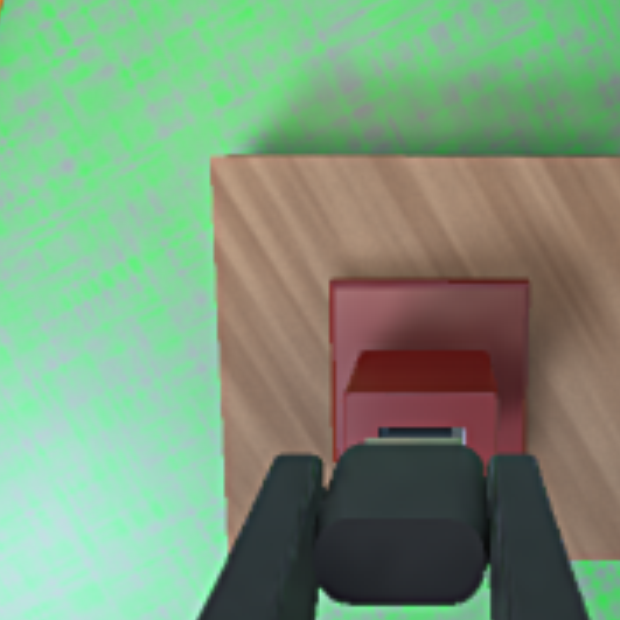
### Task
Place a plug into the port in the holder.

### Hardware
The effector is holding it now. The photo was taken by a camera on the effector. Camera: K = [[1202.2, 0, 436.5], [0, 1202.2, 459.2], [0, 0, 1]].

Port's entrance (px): [420, 443]
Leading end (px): [414, 454]
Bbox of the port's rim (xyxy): [377, 426, 463, 461]
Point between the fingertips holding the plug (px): [406, 493]
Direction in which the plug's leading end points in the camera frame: [0.02, -0.26, 0.97]
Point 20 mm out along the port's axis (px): [417, 480]
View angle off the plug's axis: 15°
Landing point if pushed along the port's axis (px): [418, 405]
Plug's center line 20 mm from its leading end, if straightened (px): [409, 501]

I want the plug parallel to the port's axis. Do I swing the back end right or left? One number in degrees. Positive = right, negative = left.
+1

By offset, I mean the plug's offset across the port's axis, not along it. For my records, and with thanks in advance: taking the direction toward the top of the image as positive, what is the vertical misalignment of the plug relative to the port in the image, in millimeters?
+6 mm

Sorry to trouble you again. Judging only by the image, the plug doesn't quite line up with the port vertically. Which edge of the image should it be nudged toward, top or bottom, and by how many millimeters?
Bottom, 6 mm

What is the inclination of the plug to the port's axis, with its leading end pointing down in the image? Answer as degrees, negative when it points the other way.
0
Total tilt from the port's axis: 1°
